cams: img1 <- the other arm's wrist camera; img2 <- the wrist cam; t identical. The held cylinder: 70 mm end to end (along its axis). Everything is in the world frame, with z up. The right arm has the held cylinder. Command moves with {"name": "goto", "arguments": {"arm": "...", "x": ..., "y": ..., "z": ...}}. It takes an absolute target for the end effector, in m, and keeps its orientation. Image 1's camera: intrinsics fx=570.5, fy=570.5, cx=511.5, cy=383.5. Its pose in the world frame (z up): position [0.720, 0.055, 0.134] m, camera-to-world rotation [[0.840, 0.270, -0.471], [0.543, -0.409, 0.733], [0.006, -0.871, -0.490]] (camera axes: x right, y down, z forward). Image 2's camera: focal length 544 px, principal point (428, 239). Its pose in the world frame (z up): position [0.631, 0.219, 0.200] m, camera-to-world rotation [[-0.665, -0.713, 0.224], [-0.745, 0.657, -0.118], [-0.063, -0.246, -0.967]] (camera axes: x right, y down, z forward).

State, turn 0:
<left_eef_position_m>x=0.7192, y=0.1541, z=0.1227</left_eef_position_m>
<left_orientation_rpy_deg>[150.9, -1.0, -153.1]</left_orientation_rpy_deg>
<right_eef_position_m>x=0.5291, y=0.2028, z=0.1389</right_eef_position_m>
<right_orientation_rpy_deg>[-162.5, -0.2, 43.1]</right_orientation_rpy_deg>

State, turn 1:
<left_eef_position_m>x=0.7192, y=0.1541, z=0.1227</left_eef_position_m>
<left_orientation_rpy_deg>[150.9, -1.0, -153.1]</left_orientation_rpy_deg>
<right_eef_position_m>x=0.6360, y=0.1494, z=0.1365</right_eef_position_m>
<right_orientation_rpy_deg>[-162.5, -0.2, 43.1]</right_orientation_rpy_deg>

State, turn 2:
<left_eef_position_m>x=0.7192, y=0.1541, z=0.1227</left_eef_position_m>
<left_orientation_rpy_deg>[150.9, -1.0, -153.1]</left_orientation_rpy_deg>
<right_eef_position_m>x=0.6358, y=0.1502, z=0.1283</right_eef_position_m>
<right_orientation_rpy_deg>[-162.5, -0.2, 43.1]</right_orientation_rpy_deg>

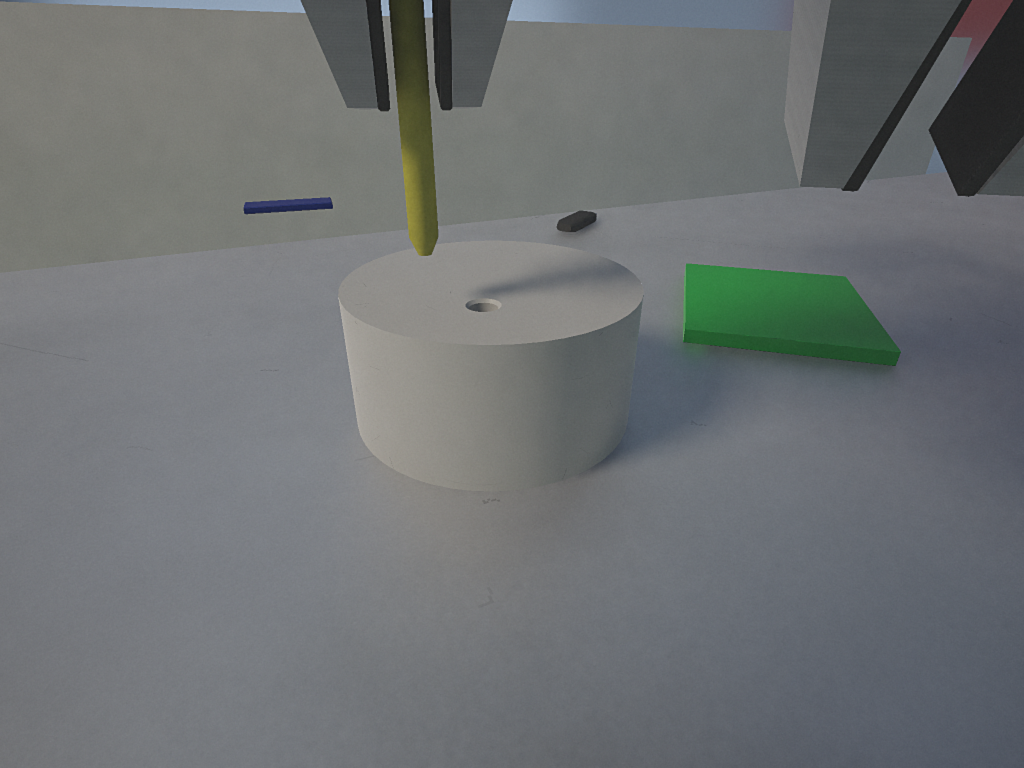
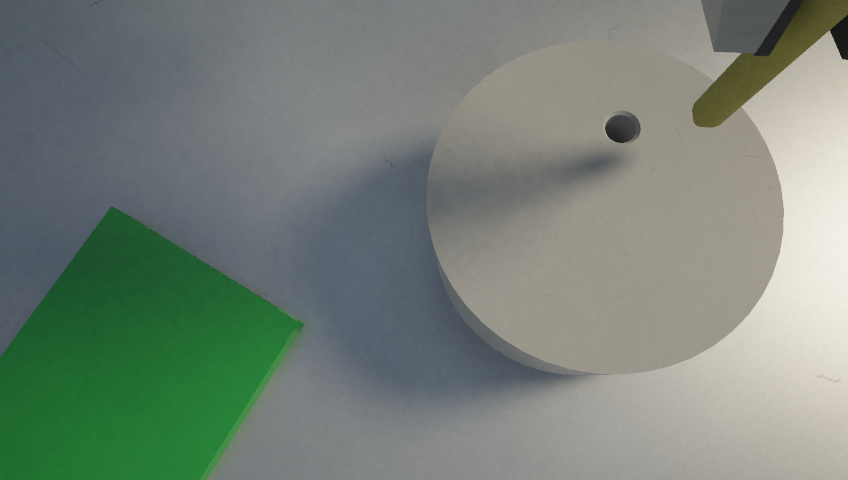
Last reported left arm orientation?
[150.9, -1.0, -153.1]

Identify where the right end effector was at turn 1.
x=0.6360, y=0.1494, z=0.1365

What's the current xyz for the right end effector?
x=0.6358, y=0.1502, z=0.1283

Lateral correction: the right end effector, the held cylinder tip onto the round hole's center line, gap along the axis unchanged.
{"name": "goto", "arguments": {"arm": "right", "x": 0.6471, "y": 0.1563, "z": 0.1283}}
